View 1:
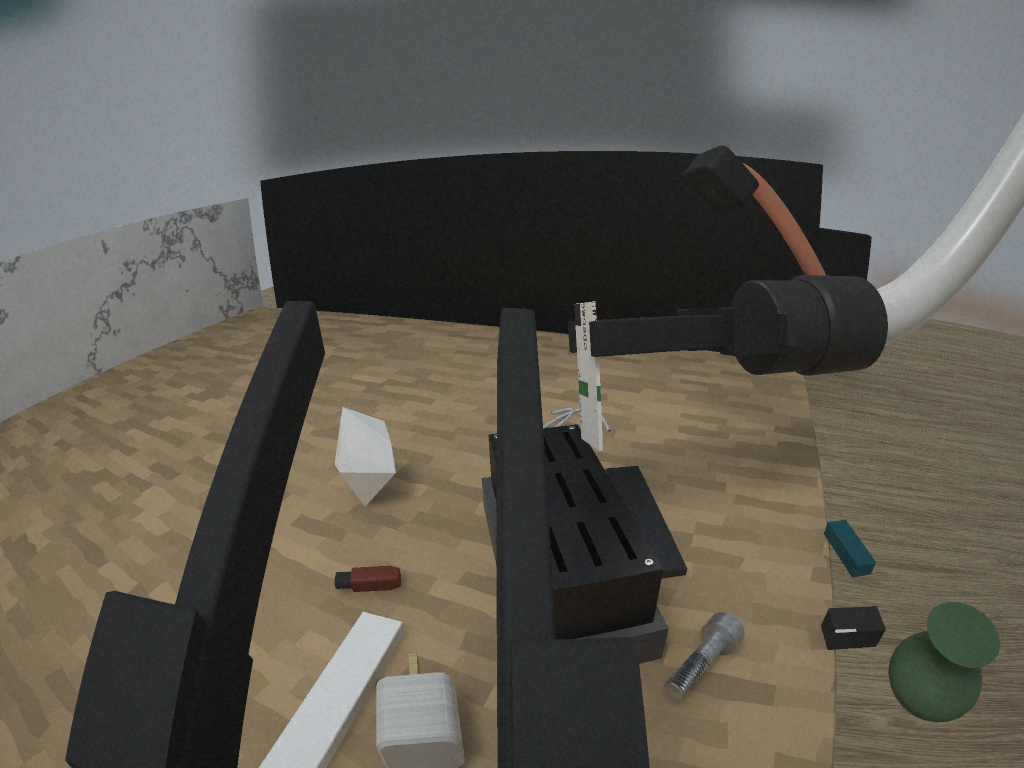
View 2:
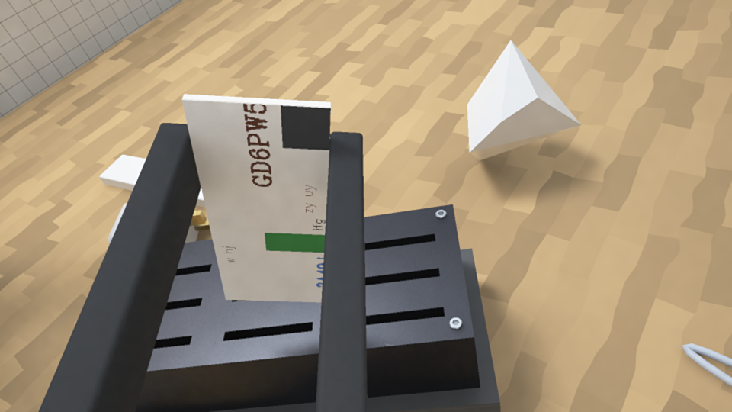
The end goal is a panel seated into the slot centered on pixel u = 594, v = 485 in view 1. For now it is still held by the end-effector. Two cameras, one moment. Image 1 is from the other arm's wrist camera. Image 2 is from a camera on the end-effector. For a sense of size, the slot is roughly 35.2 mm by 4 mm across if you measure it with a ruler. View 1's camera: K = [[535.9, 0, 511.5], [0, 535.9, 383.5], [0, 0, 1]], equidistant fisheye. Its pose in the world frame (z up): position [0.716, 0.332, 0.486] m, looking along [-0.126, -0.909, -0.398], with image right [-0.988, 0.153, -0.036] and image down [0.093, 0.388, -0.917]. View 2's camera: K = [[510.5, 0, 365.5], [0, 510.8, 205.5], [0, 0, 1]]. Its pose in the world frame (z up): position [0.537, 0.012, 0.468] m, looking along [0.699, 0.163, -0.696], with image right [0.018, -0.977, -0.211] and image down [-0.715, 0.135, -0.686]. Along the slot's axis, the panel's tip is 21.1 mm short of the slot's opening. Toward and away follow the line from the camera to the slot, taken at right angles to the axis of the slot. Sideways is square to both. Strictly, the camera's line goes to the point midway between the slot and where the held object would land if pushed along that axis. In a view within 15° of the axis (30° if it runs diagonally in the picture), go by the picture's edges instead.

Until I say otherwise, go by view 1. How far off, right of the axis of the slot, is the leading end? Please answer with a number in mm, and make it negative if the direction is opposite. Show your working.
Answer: Leading end at [591, 444], slot at [594, 485]
Gap along the axis ≈ 21.1 mm
Pushed straight in, it lands at [590, 475]
Its miss has a component of 4.3 px left
Scale that way ≈ 1.7 px/mm
Offset = 4.3 / 1.7 = 2.5 mm
So: -2.5

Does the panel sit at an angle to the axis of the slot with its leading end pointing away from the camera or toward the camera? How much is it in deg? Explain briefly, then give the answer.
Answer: If it were straight, the panel would be seen about 60° from end-on
It's seen about 76° from end-on
Its top leans 76 - 60 = 16° away from the camera, so its leading end points toward the camera
So: Toward, 16 deg

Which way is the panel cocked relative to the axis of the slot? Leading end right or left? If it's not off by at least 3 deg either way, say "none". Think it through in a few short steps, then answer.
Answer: Leading end at [591, 444]
50 mm back along its center line: [587, 358]
If it were straight, that would be at [594, 363]
The difference has a component of 6.9 px left
At about 1.81 px/mm, that's 6.9 / 1.81 = 3.8 mm
Its top leans asin(3.8 / 50) = 4° that way, so its leading end points right
So: Right

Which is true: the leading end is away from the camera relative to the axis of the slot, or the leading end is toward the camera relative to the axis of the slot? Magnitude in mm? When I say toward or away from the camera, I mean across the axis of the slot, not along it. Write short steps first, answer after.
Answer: View 1: leading end at [591, 444], slot at [594, 485]
View 2: leading end at [275, 298], slot at [267, 331]
Let g be the gap along the axis, d the offset away from view 1's camera, and s the offset to the right in view 1
s ≈ -2.5 mm
In view 1 it looks 23.4 mm out along the axis: 0.83 g + 0.56 d = 23.4
In view 2 it looks 7.5 mm out along the axis: 0.62 g - 0.64 d - 0.46 s = 7.5
Solving: g = 21.1 mm, d = 10.5 mm
So: Away, 10.5 mm
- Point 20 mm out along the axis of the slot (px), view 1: [595, 455]
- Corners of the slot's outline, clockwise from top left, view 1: [582, 469], [588, 469], [606, 502], [600, 503]
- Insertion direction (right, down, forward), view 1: [0.04, 0.92, 0.40]
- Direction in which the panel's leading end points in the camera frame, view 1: [0.07, 0.99, 0.12]
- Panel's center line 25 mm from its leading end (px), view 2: [271, 253]
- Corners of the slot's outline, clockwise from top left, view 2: [224, 331], [313, 321], [312, 331], [222, 341]
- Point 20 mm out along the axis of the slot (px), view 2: [247, 301]
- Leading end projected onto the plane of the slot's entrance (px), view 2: [294, 330]
